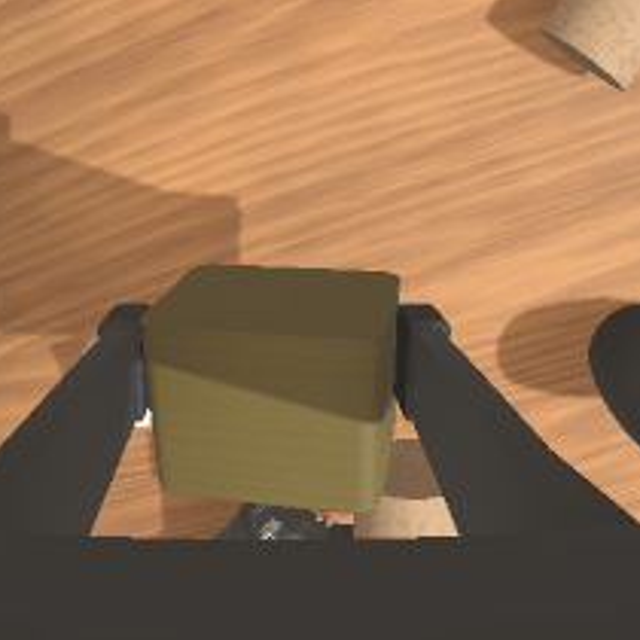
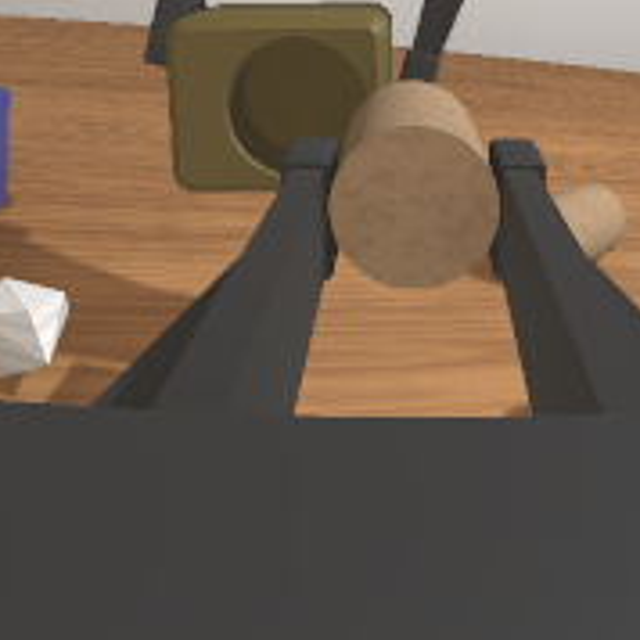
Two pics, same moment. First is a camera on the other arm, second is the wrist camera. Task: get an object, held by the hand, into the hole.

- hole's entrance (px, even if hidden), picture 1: (301, 463)
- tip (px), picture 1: (412, 467)
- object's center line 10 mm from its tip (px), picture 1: (410, 502)
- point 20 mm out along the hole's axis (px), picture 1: (303, 533)
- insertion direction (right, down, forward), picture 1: [-0.03, -0.92, -0.39]
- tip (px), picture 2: (411, 144)
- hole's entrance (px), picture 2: (295, 109)
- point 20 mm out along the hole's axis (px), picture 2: (282, 129)
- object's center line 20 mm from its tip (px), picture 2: (412, 166)
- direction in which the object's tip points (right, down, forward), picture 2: [-0.02, -0.23, 0.97]
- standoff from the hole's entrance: 3 mm
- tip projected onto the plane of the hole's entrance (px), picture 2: (411, 141)
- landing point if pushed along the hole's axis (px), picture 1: (412, 456)

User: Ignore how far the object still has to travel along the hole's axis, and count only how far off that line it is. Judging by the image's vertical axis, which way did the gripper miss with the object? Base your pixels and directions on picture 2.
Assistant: Down

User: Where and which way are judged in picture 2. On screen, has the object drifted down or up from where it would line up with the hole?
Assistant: Down

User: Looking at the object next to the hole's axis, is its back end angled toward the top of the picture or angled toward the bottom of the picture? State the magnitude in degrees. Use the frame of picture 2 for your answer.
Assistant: 1.2° up

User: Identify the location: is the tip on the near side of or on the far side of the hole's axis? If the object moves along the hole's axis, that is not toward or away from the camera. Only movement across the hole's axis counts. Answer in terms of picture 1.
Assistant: far side

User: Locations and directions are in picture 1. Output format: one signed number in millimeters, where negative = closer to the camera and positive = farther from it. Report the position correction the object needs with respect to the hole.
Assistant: -4
